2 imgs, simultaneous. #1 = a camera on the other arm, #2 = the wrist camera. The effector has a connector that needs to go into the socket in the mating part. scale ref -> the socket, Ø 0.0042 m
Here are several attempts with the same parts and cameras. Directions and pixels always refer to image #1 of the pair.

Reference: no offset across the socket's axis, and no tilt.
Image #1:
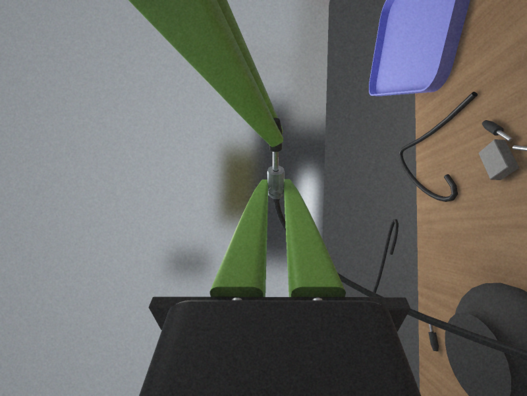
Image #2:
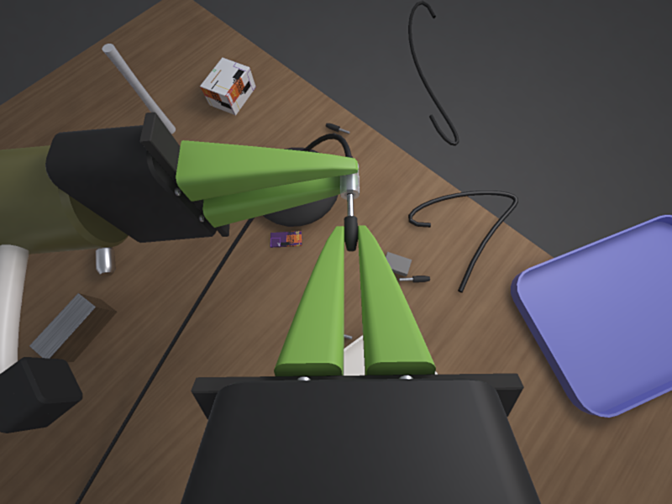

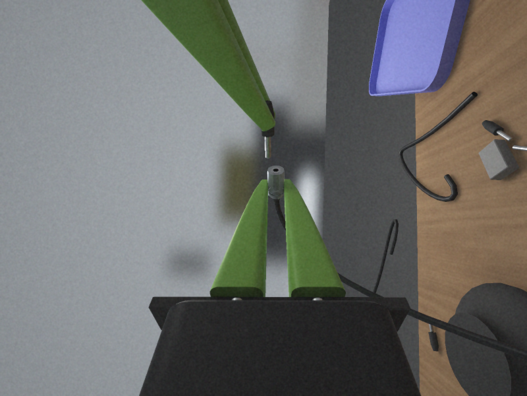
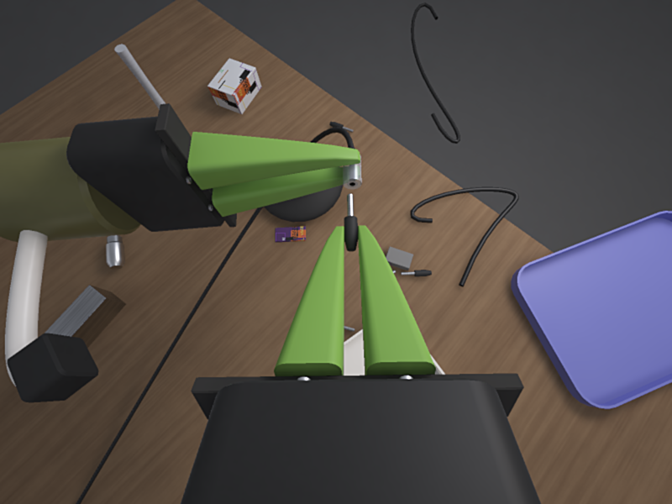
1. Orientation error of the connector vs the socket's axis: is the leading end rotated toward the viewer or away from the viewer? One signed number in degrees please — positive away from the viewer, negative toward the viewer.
0
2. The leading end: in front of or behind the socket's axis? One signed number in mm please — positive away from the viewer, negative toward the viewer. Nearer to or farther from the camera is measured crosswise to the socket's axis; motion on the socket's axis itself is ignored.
-1.6
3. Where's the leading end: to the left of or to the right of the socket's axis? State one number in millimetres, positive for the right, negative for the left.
-5.4

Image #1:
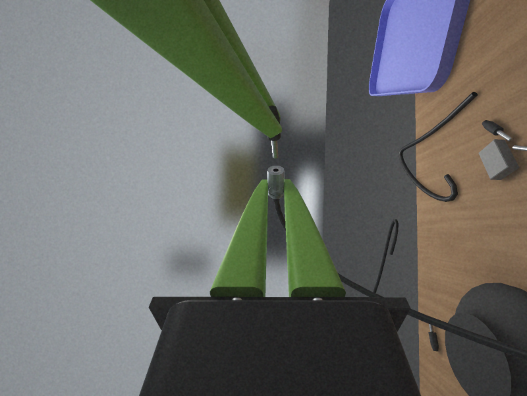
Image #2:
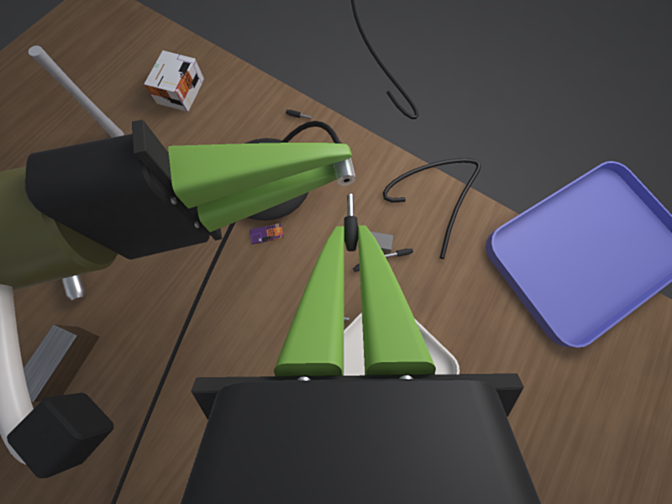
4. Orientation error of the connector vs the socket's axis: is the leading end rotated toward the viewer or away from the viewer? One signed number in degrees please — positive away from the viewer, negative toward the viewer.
11
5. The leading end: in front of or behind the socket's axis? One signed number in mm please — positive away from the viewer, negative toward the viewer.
0.0
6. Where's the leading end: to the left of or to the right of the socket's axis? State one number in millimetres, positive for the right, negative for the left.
0.0

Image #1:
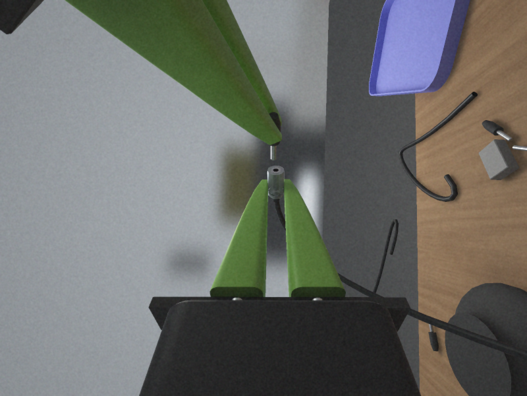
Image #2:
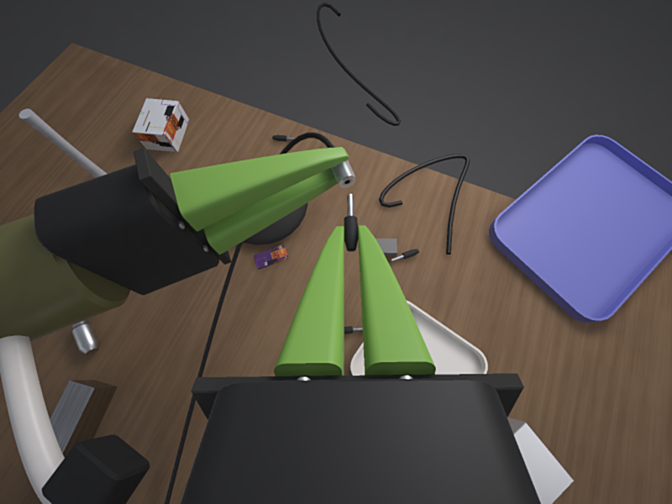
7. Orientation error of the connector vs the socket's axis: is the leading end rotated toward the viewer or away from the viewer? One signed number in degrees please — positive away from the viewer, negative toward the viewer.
19
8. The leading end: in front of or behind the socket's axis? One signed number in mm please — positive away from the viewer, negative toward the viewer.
-2.2
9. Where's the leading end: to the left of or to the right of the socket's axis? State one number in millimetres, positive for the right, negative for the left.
-1.6

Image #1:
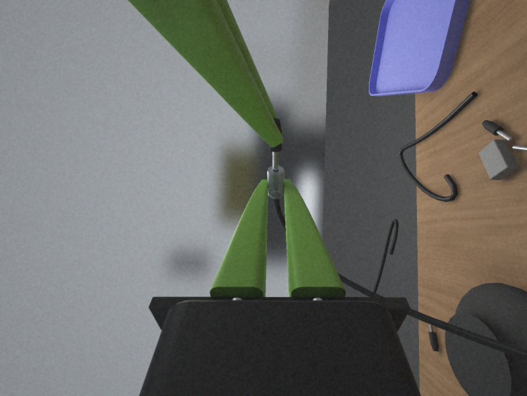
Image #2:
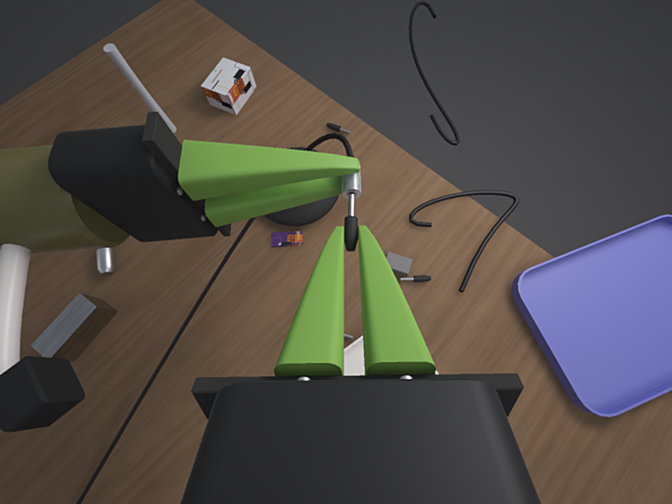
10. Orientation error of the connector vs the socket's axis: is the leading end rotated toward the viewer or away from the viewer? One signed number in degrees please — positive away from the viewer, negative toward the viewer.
2
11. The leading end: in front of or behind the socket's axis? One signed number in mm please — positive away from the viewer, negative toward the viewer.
-0.1
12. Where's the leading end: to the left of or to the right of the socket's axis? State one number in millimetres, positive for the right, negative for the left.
0.0
